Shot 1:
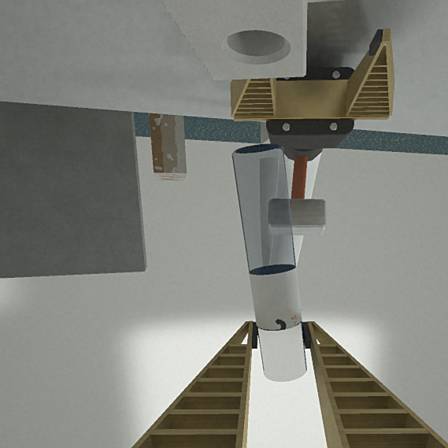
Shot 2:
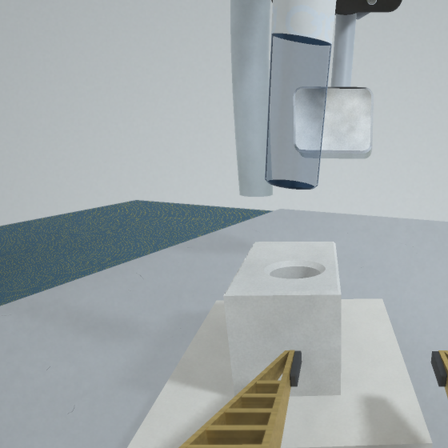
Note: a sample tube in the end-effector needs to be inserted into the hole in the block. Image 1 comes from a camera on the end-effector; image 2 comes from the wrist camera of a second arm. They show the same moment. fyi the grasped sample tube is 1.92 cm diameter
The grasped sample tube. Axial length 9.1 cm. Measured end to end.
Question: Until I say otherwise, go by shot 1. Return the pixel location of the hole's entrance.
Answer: [256, 49]

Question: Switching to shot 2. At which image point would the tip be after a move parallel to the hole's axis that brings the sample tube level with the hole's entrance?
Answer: [294, 268]

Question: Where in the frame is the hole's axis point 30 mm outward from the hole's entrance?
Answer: [291, 190]

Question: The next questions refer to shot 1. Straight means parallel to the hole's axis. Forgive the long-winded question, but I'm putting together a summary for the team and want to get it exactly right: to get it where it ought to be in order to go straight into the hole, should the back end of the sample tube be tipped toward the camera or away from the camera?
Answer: Toward

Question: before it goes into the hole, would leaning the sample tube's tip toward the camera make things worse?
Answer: yes

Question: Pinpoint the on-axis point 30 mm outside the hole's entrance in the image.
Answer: [257, 142]

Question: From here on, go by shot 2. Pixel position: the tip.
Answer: [291, 184]

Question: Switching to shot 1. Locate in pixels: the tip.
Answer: [257, 148]

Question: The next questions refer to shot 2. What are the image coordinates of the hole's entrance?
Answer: [294, 268]

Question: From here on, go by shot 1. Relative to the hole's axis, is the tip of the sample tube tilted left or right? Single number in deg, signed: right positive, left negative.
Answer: -7

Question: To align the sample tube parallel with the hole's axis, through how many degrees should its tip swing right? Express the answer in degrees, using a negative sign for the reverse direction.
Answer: 7

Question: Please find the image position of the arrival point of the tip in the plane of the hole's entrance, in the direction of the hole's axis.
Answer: [256, 49]

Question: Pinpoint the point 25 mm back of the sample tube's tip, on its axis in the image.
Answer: [265, 217]
